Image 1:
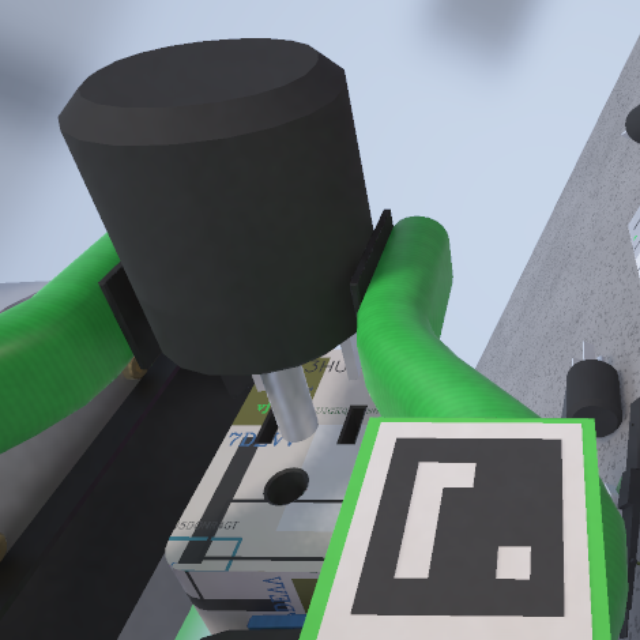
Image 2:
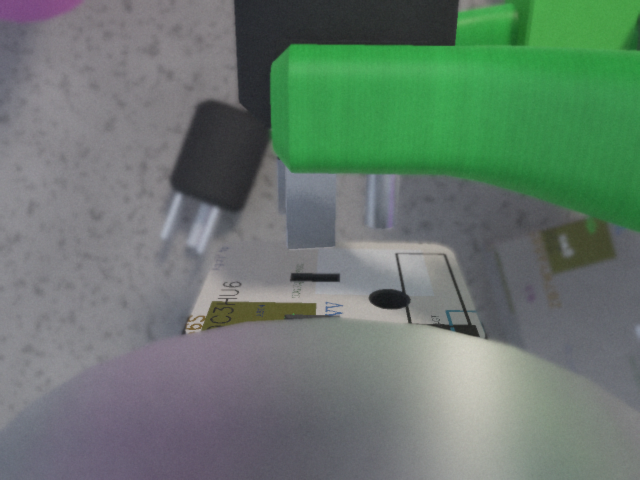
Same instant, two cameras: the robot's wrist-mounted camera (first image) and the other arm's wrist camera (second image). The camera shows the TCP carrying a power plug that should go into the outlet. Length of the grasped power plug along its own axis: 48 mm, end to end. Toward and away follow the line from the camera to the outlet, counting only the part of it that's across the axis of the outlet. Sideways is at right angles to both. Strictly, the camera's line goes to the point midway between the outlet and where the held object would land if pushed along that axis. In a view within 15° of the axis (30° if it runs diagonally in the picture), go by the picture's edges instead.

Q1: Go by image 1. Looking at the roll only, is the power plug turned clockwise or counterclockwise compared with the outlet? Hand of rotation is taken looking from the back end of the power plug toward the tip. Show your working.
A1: Across its tip, its midline runs from [255, 403] to [358, 390]
Matched to the outlet, that would run from [258, 397] to [357, 397]
So it's rolled about 10° counterclockwise
=> Counterclockwise
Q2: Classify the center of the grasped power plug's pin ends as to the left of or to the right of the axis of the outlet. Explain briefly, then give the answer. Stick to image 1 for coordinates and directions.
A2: Tip at [307, 397], outlet at [300, 451]
Gap along the axis ≈ 10.0 mm
Pushed straight in, it lands at [321, 443]
Its miss has a component of 22.1 px right
Scale that way ≈ 7.37 px/mm
Offset = 22.1 / 7.37 = 3.0 mm
=> Right
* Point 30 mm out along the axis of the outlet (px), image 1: [247, 292]
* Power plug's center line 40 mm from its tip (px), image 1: [228, 137]
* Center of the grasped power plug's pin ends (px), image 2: [340, 227]
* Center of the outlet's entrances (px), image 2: [349, 298]
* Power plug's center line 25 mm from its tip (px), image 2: [344, 44]
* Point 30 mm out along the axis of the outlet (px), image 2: [355, 88]
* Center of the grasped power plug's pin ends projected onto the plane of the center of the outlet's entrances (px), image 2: [338, 289]
